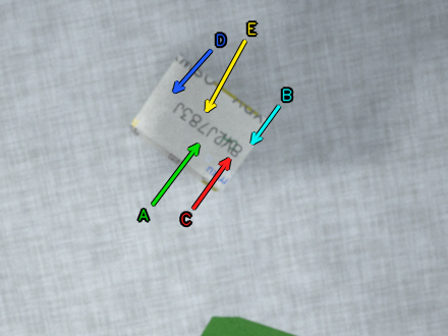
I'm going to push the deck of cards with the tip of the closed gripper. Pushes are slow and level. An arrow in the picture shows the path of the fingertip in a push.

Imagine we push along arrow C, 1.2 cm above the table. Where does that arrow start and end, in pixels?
From (193, 208) to (228, 159)

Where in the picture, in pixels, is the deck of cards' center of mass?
(197, 127)

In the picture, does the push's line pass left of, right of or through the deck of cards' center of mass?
Right of it

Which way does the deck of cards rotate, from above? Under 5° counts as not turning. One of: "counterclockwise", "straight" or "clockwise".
counterclockwise
